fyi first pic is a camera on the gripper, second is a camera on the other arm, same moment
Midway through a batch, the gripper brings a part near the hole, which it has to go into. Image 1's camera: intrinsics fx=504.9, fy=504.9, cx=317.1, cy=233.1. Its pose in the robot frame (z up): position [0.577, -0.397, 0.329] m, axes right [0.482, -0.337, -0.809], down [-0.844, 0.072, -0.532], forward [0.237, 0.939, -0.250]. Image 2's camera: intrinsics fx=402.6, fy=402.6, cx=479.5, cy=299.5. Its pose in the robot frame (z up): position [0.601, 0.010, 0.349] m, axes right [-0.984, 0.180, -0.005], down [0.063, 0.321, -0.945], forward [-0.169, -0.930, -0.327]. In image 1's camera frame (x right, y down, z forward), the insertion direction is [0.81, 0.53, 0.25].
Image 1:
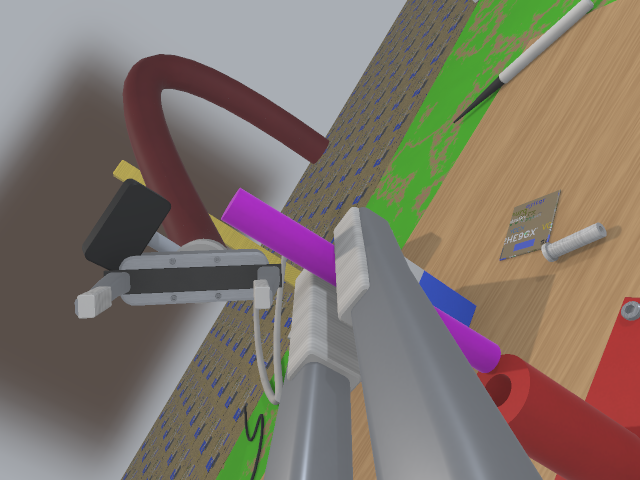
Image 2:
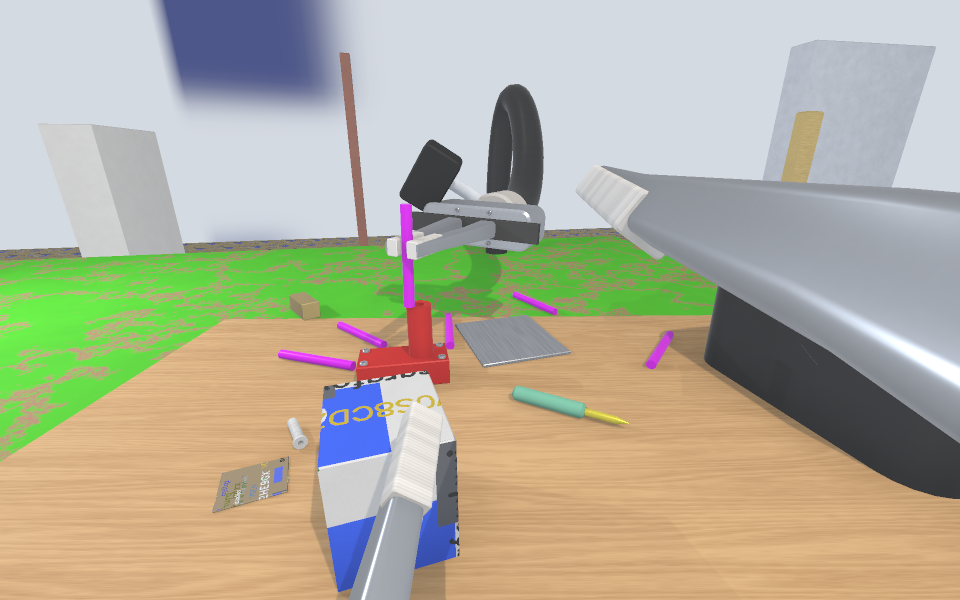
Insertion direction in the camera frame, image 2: [0.00, 0.94, 0.33]
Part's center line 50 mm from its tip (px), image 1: (330, 263)
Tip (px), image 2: (409, 306)
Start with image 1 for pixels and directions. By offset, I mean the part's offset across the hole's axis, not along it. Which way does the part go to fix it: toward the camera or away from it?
Toward the camera, 7 mm.
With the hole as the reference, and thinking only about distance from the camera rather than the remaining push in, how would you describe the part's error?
Further from the camera than the target
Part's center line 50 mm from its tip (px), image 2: (407, 242)
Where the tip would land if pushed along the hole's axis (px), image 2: (409, 307)
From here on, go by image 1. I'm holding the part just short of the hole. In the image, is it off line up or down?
up
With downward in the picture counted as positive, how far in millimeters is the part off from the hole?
-6 mm
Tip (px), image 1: (488, 358)
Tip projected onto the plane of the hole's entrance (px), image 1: (491, 360)
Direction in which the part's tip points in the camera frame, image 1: [0.83, 0.51, 0.24]
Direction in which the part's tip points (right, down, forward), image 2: [-0.03, 0.94, 0.34]
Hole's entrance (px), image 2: (418, 304)
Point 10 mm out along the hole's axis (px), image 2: (417, 292)
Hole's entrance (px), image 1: (496, 390)
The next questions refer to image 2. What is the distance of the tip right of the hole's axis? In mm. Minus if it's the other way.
-7
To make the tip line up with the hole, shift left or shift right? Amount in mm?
Right, 7 mm
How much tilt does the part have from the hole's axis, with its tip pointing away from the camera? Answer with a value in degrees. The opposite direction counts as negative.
1
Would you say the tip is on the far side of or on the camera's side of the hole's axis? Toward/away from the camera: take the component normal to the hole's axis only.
Camera's side
